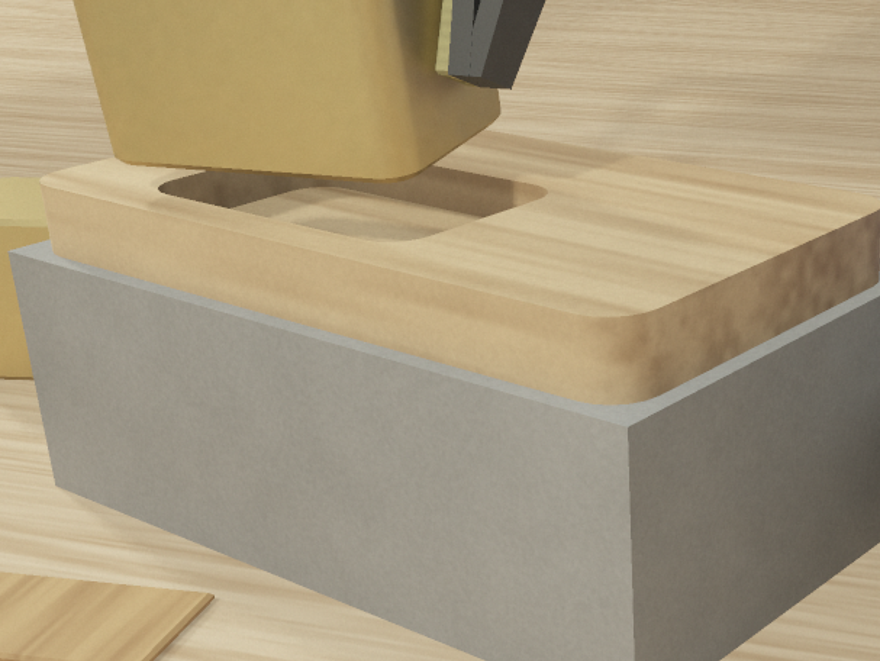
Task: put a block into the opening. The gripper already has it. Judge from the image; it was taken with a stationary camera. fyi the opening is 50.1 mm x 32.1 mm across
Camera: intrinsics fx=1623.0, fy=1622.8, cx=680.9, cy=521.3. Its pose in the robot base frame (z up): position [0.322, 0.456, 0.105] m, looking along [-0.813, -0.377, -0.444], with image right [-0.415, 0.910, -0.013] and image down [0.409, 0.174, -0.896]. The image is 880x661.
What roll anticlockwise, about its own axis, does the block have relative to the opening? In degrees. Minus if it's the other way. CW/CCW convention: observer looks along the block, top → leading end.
14

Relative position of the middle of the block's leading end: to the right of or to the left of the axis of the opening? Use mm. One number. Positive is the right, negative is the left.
-4.7

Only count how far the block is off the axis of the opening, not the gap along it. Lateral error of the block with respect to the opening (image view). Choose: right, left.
Left

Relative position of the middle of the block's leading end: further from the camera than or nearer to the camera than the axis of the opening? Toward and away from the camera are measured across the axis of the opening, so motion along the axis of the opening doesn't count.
further

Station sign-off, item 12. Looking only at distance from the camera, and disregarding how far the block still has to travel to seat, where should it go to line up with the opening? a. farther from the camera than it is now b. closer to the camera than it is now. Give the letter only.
b

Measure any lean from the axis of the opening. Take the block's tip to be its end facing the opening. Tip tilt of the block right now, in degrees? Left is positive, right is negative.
-5°

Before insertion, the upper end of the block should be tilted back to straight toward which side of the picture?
Right

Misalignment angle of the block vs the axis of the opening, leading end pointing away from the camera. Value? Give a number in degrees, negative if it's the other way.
4

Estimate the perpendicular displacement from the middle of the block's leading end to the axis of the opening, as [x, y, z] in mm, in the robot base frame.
[-0.3, 5.6, 0.0]
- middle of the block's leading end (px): (310, 139)
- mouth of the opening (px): (350, 189)
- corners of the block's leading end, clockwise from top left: (111, 163), (232, 100), (504, 115), (403, 185)
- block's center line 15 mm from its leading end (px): (288, 29)
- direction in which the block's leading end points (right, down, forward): [0.07, 0.85, 0.52]
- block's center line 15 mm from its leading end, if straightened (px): (297, 26)
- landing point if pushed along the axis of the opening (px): (315, 185)
